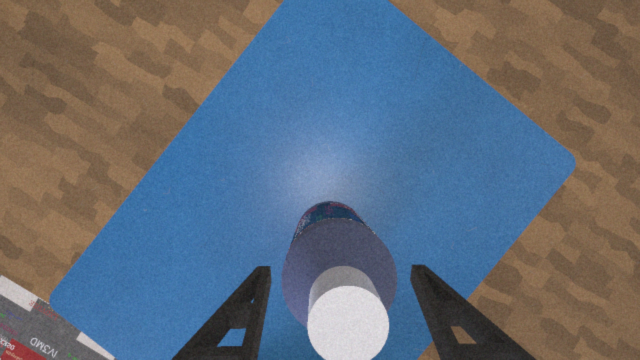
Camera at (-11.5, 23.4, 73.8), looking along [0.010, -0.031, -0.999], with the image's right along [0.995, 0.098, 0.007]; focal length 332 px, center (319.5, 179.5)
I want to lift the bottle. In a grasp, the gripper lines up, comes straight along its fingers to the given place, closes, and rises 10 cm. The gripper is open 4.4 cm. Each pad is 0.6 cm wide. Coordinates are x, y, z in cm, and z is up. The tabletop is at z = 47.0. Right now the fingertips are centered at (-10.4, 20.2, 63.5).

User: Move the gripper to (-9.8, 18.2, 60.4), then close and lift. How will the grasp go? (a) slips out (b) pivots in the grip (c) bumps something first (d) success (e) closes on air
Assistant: d

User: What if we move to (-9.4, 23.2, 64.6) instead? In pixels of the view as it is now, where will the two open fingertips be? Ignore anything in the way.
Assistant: (313, 184) and (472, 182)

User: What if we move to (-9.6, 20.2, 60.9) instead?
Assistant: (300, 255) and (412, 254)

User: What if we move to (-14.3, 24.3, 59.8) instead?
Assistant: (200, 142) and (305, 142)
